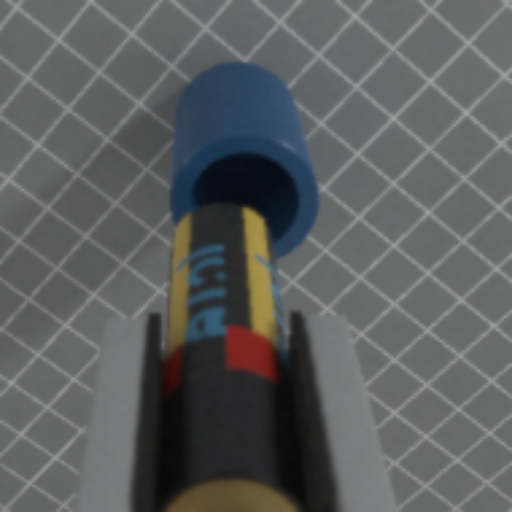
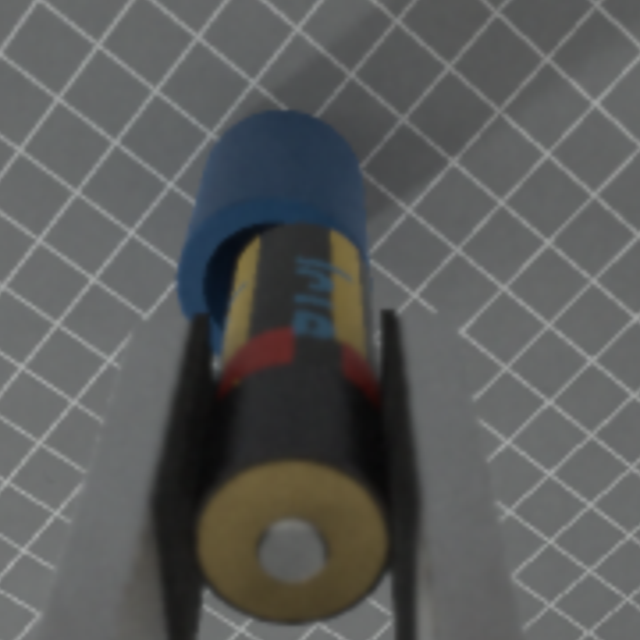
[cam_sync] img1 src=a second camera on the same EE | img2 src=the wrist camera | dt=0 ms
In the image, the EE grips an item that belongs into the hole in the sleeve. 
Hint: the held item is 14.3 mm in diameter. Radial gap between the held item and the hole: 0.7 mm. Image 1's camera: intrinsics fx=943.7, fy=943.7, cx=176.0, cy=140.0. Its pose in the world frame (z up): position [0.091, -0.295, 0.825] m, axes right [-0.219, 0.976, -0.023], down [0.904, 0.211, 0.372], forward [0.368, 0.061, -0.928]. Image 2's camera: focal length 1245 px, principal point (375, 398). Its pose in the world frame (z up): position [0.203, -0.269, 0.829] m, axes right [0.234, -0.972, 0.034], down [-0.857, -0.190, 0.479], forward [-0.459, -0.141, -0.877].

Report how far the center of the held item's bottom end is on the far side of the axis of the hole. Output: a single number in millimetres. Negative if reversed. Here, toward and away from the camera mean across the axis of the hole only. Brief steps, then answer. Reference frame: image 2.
Image 2: tip at (301, 286), hole at (274, 289)
Image 1: tip at (222, 247), hole at (244, 202)
Let g be the gap along the axis, d the offset away from image 2's camera, and s the offset to the right in image 2
s ≈ 3.0 mm
In image 2 it looks -0.5 mm out along the axis: 0.4 g + 0.92 d - 0.02 s = -0.5
In image 1 it looks 5.8 mm out along the axis: 0.43 g - 0.88 d - 0.18 s = 5.8
Solving: g = 7.3 mm, d = -3.6 mm
=> -3.6
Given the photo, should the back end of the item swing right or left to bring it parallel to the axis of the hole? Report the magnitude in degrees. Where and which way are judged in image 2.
0 deg
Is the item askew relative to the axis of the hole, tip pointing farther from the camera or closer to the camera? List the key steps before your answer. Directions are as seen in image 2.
If it were straight, the item would be seen about 24° from end-on
It's seen about 21° from end-on
Its back end leans 24 - 21 = 3° closer to the camera, so its tip points farther from the camera
=> farther
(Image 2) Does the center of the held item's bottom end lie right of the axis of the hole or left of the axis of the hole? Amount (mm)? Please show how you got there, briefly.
Tip at (301, 286), hole at (274, 289)
Gap along the axis ≈ 7.1 mm
Pushed straight in, it lands at (303, 261)
Its miss has a component of 27.1 px right
Scale that way ≈ 9.07 px/mm
Offset = 27.1 / 9.07 = 3.0 mm
=> 3.0 mm right
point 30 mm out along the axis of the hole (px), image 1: (255, 316)
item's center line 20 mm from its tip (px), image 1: (225, 334)
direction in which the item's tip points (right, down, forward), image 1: [0.03, -0.42, 0.91]
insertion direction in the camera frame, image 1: [0.02, -0.37, 0.93]
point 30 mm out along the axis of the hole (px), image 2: (261, 422)
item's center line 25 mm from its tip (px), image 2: (298, 388)
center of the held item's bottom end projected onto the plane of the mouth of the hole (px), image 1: (221, 223)
